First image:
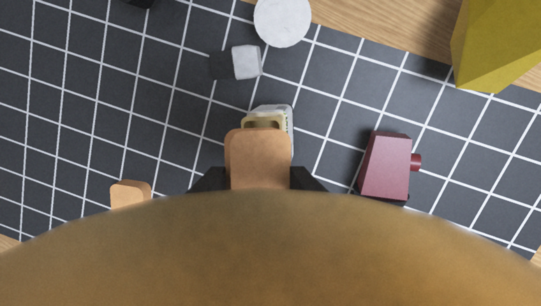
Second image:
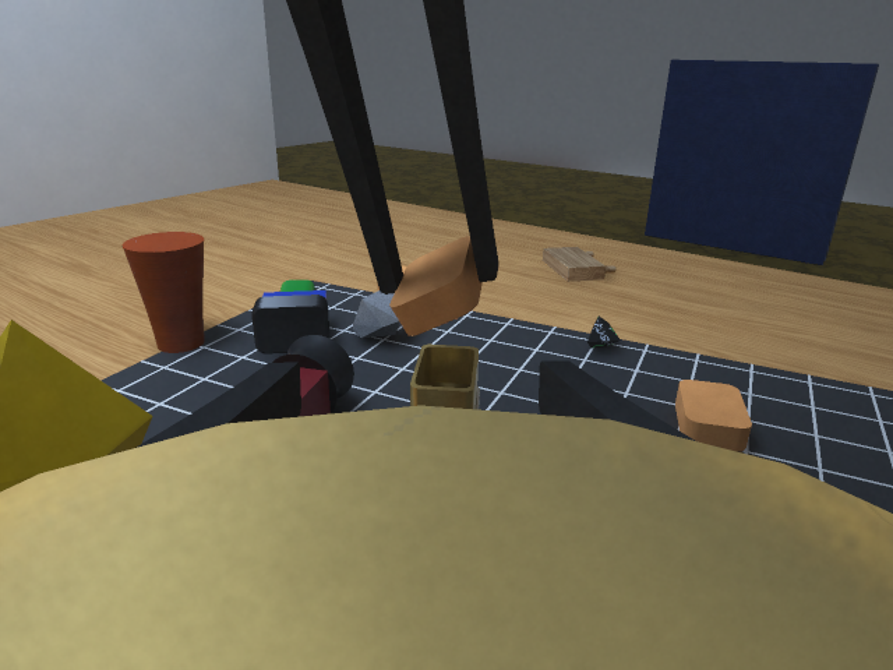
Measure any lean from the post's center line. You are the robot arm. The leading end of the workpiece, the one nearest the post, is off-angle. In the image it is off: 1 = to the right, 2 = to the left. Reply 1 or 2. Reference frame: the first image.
2
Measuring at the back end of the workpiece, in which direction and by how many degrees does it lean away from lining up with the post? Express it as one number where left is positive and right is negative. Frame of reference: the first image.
-29°
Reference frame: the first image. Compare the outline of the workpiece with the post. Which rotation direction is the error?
Clockwise
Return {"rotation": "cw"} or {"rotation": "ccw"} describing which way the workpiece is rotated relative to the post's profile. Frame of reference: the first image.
{"rotation": "cw"}
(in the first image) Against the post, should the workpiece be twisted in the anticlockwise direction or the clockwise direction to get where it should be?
anticlockwise
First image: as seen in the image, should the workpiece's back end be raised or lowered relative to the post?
it should be lowered.
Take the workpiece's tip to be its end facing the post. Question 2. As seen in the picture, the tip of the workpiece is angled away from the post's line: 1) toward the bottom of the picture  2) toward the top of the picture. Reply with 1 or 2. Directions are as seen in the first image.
1
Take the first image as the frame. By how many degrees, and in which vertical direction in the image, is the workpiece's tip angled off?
5° down
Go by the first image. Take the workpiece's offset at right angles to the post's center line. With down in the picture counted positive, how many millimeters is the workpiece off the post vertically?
4.6 mm
